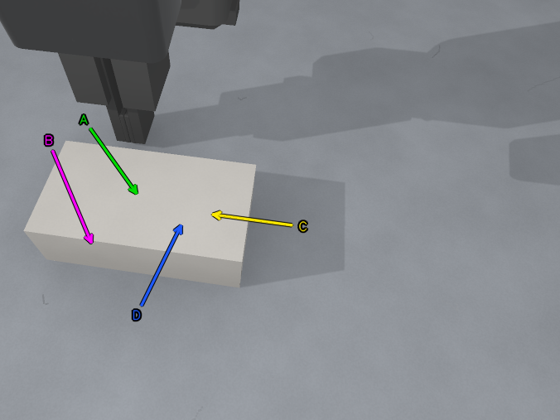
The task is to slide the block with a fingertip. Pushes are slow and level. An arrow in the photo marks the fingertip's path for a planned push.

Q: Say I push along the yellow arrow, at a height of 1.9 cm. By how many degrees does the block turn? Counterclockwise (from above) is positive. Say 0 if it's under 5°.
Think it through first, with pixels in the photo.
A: The push goes from (291, 225) to (213, 214).
In the photo, it goes mostly left.
The center of mass is at (150, 212). Projected to the push's height, it's at (148, 205).
The push's line passes through the center of mass.
Pushing left, through the center of mass, slides it with almost no turn.
Answer: 0
